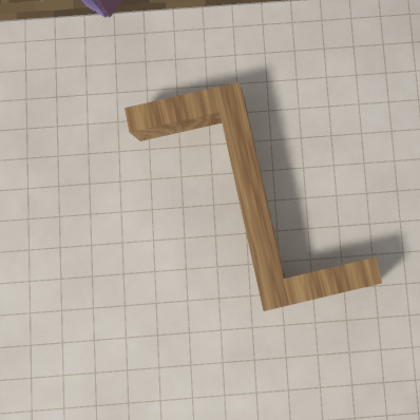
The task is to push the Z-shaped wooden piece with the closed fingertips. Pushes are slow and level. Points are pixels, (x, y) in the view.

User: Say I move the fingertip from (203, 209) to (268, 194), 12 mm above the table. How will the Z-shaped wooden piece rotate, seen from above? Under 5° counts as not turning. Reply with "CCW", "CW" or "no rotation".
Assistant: no rotation
